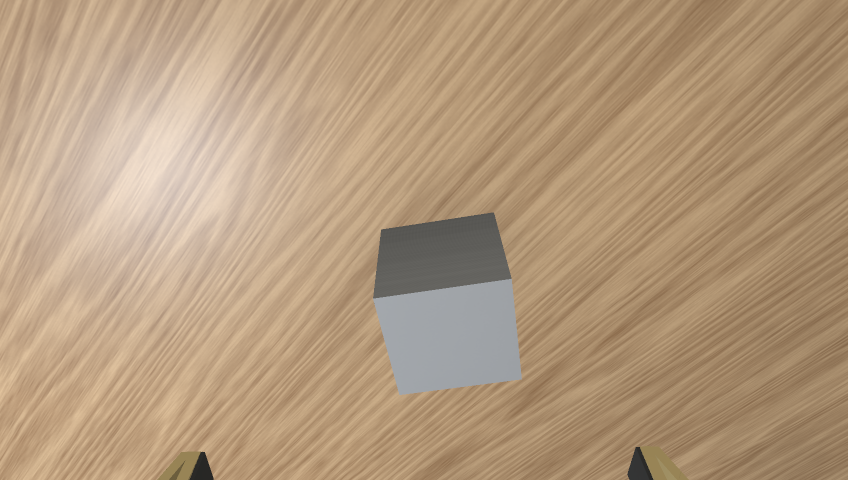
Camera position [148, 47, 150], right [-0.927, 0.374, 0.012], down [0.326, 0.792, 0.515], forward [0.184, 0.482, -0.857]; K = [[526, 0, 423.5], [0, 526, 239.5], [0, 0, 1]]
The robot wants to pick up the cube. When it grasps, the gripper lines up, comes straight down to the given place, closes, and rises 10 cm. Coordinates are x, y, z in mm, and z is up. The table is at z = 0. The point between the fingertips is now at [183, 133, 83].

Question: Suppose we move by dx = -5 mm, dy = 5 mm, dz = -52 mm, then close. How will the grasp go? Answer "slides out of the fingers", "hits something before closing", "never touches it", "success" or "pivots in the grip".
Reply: success

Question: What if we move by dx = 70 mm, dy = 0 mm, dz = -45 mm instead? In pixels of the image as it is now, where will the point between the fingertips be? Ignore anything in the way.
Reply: [204, 388]
